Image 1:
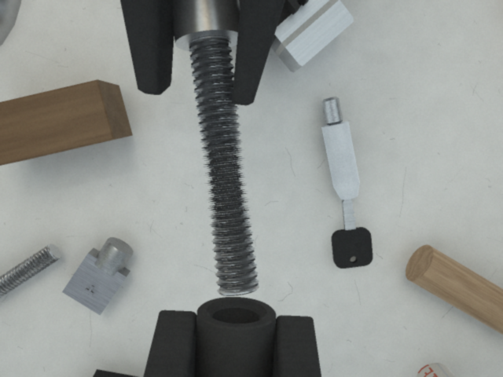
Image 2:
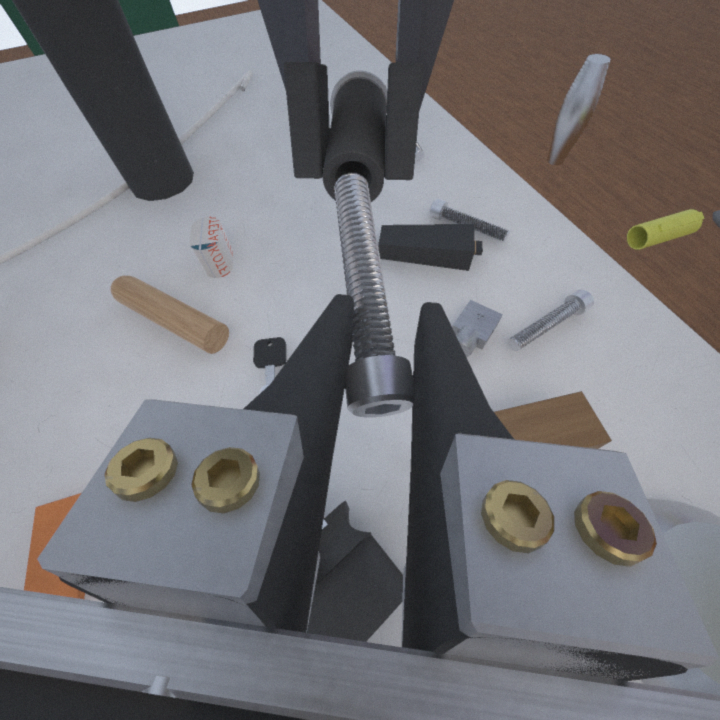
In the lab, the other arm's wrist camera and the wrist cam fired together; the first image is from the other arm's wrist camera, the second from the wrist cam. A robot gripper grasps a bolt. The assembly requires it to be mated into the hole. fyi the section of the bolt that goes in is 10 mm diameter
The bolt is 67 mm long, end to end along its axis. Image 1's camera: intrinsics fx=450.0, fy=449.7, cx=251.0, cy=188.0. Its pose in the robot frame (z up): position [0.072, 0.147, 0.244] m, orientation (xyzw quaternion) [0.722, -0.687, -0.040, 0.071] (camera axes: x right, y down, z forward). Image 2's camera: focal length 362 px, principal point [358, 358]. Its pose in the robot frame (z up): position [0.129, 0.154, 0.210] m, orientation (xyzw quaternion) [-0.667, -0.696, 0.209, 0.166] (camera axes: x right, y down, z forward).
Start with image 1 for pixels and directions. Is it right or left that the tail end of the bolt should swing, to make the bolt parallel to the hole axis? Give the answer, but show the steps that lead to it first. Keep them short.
Tip at [238, 290]
50 mm back along its center line: [213, 73]
If it were straight, that would be at [249, 68]
The difference has a component of 37.1 px left
At about 4.51 px/mm, that's 37.1 / 4.51 = 8.2 mm
Its tail end leans asin(8.2 / 50) = 9° that way, so its tip points right
Final answer: Right
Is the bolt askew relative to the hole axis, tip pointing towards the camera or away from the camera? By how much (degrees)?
Towards, 6°
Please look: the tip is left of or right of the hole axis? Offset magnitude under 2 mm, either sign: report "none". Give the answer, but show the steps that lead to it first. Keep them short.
Tip at [238, 290], hole at [236, 310]
Gap along the axis ≈ 5.9 mm
Pushed straight in, it lands at [237, 315]
Its miss has a component of 0.9 px right
Scale that way ≈ 4.26 px/mm
Offset = 0.9 / 4.26 = 0.2 mm
Final answer: none
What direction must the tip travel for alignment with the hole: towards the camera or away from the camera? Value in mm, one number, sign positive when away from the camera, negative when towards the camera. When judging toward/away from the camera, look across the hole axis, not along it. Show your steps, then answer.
Image 1: tip at [238, 290], hole at [236, 310]
Image 2: tip at [350, 186], hole at [353, 181]
Let g be the gap along the axis, d the offset away from image 1's camera, and s the offset to the right in image 1
s ≈ 0.2 mm
In image 1 it looks 4.5 mm out along the axis: 0.92 g + 0.38 d = 4.5
In image 2 it looks 1.4 mm out along the axis: 0.58 g + 0.81 d + 0.1 s = 1.4
Solving: g = 5.9 mm, d = -2.6 mm
Final answer: +2.6
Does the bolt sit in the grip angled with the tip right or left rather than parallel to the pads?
Right
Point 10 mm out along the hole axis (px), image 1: [238, 270]
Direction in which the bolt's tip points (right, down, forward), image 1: [0.11, 0.99, 0.02]
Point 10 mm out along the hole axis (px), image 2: [351, 203]
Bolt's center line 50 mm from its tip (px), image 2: [372, 340]
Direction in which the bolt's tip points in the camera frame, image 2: [-0.11, -0.91, 0.39]
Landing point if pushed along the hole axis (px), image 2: [352, 173]
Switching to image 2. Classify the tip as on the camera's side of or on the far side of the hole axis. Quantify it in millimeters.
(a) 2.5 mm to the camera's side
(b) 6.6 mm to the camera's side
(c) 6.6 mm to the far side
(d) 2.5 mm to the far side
a
